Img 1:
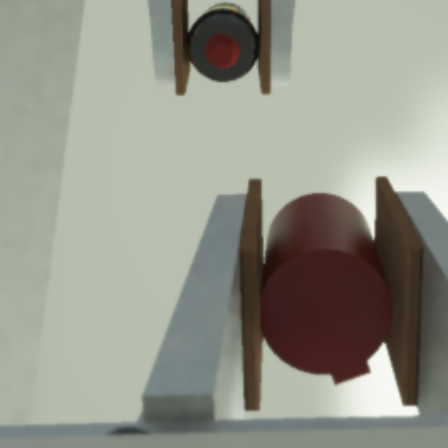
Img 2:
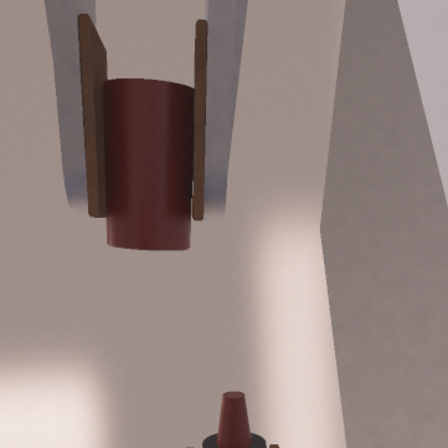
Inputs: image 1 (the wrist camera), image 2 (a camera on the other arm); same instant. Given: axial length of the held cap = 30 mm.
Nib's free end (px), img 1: x=221, y=55
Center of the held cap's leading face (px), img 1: x=319, y=243
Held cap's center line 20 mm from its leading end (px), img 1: x=323, y=285
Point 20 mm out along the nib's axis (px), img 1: x=219, y=65
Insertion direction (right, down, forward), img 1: [-0.09, -0.23, 0.97]
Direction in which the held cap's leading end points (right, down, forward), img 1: [-0.01, -0.23, 0.97]
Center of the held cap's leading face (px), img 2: x=148, y=246
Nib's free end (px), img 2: x=233, y=394
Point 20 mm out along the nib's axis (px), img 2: x=232, y=287
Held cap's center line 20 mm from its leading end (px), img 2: x=149, y=145
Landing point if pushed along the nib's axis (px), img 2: x=156, y=357
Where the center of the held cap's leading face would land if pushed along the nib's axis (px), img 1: x=306, y=204
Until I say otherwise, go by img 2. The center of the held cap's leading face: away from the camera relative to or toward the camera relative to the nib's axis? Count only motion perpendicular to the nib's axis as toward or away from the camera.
Away
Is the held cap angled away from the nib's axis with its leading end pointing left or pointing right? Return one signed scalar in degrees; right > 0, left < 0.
-5
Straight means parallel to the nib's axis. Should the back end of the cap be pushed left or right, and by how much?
Left, 5°
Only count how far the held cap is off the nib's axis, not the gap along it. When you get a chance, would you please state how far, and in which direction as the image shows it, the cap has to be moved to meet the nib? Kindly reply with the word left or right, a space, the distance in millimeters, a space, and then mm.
right 16.2 mm
